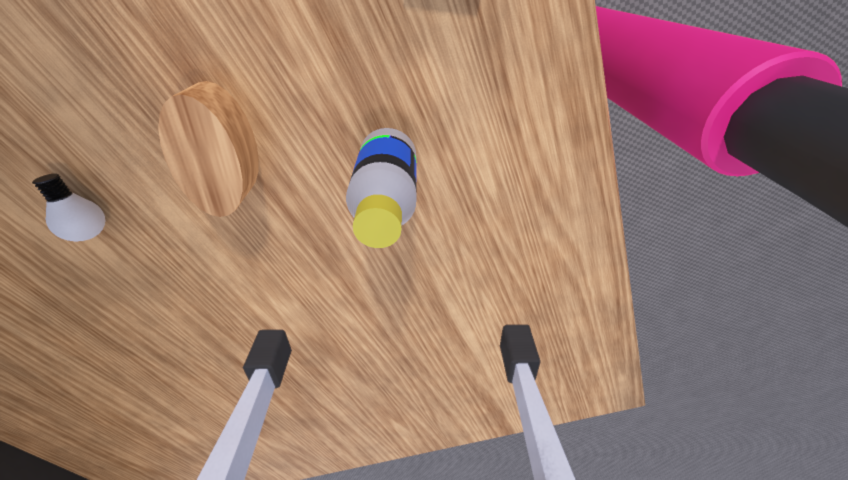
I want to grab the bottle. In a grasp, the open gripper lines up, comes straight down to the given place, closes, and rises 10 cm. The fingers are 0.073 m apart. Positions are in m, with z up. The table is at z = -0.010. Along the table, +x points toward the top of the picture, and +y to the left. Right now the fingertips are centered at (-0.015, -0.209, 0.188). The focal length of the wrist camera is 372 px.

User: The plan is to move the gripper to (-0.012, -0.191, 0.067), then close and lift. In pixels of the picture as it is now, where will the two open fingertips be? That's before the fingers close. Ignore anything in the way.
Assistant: (314, 174) and (435, 172)

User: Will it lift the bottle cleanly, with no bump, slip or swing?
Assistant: No

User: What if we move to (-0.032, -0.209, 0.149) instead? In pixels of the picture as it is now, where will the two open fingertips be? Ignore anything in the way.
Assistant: (320, 295) and (480, 291)

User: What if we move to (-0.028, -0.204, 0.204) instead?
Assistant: (270, 403) and (491, 398)

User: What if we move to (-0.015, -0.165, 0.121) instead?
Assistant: (235, 230) and (385, 227)

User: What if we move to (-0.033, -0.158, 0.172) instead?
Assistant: (183, 338) and (363, 335)

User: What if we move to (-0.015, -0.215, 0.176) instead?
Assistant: (313, 312) and (510, 308)

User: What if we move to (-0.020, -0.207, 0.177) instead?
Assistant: (295, 324) and (488, 320)

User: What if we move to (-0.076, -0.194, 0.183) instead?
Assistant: (286, 417) and (448, 414)

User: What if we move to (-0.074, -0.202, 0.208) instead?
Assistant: (290, 477) and (474, 472)
